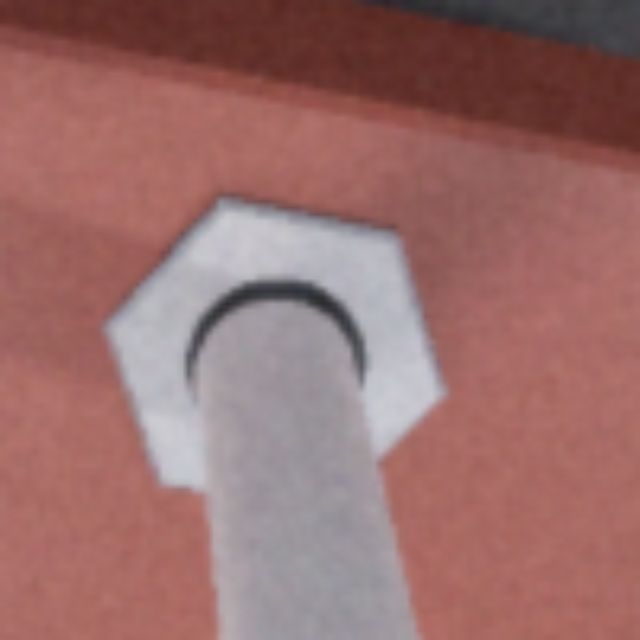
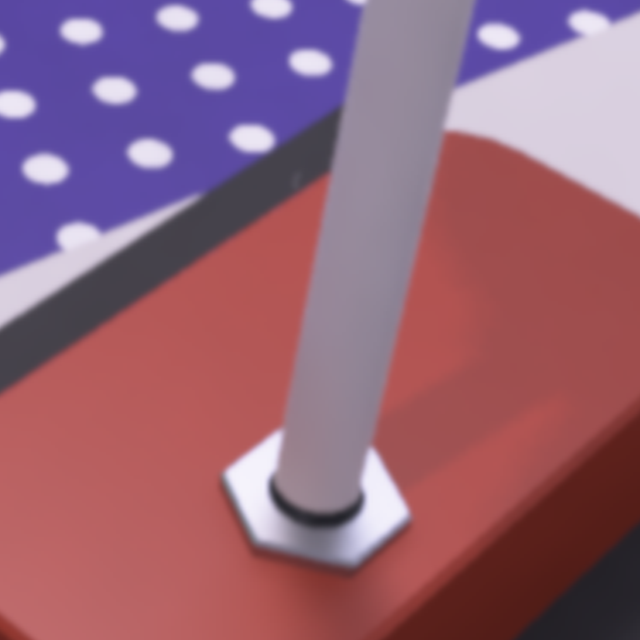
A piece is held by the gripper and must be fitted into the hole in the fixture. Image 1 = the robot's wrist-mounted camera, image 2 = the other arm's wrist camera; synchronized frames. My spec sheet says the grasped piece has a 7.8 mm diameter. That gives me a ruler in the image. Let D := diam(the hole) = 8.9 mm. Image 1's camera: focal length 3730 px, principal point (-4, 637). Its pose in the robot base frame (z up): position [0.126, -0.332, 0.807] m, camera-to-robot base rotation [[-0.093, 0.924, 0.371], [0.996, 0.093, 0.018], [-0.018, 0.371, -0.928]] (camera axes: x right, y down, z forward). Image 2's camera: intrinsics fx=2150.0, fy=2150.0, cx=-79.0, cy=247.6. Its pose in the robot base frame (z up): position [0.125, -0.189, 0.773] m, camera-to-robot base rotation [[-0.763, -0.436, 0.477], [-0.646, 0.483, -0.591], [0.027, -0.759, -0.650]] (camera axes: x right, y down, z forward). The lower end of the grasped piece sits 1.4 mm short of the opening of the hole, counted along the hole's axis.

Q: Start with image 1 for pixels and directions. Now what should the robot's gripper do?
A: It's lined up and straight, so guide it straight in.
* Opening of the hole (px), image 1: (276, 364)
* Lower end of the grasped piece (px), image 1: (274, 376)
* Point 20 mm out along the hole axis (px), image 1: (299, 501)
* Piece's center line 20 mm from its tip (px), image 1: (298, 516)
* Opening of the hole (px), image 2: (316, 492)
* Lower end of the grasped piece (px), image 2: (317, 479)
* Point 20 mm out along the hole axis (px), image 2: (351, 328)
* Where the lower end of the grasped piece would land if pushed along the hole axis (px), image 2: (315, 490)
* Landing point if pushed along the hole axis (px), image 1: (273, 367)
